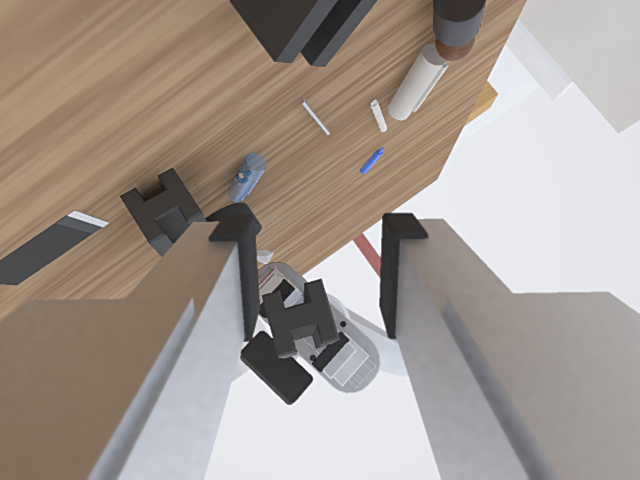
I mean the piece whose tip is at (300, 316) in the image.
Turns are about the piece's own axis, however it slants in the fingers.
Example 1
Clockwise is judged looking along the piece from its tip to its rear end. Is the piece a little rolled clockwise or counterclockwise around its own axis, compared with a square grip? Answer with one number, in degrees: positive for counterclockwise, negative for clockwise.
-31
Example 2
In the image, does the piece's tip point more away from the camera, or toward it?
Toward
